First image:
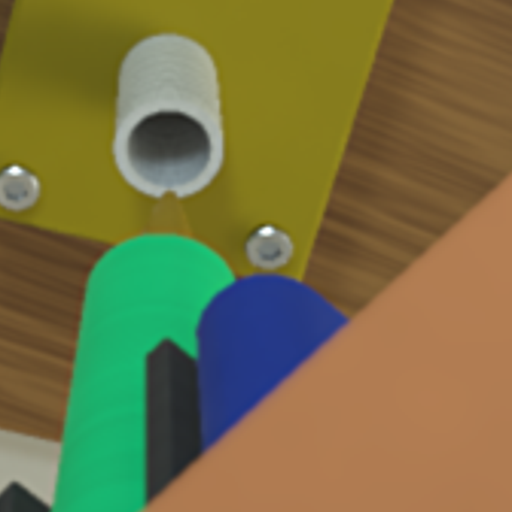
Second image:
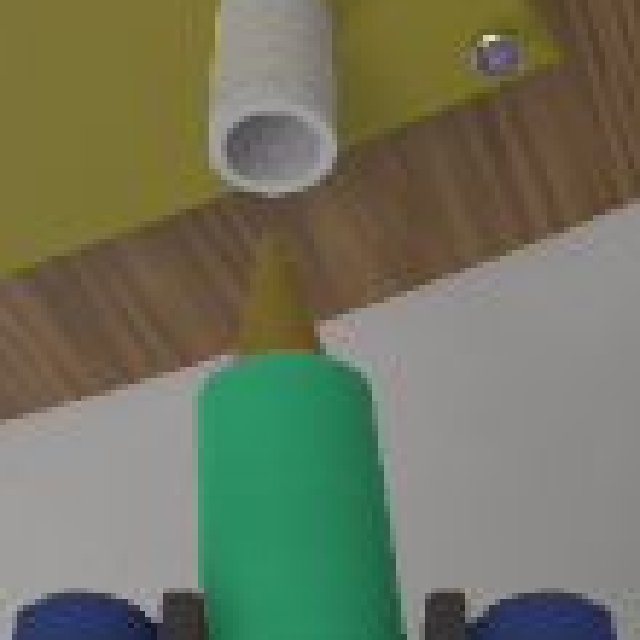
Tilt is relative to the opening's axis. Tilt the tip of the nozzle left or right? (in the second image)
Right
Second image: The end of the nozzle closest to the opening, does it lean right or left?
It leans left.
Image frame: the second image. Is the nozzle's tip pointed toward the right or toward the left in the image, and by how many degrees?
Toward the left, 3°
